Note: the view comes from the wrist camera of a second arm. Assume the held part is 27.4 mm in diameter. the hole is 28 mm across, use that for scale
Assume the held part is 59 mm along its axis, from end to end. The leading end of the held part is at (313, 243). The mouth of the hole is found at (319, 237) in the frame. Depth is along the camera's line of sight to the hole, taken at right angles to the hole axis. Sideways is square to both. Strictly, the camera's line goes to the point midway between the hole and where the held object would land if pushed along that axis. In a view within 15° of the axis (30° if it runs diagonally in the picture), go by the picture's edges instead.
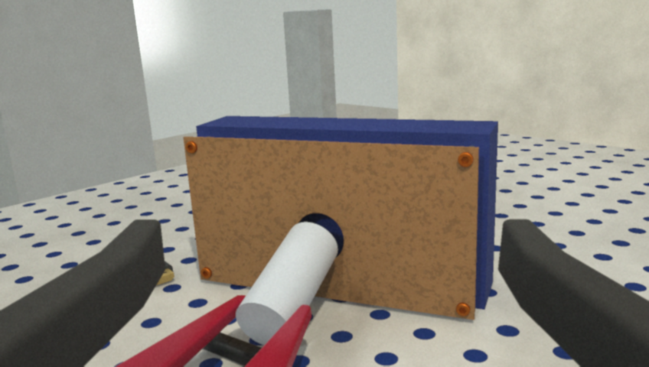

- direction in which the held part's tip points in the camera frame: [0.36, -0.54, 0.76]
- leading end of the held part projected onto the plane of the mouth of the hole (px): (319, 237)
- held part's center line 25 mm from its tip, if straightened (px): (292, 262)
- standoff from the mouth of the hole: 8.5 mm
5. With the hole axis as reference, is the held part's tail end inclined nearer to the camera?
no
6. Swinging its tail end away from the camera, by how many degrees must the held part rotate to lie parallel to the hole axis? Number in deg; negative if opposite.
-12
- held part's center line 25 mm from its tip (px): (293, 275)
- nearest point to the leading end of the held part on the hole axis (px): (313, 243)
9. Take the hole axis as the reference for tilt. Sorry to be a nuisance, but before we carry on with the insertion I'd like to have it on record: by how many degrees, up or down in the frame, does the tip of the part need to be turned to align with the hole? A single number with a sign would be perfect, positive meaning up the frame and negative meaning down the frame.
-11°
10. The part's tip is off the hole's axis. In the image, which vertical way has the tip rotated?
Up
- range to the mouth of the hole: 31.0 cm
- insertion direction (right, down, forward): [0.38, -0.28, 0.88]
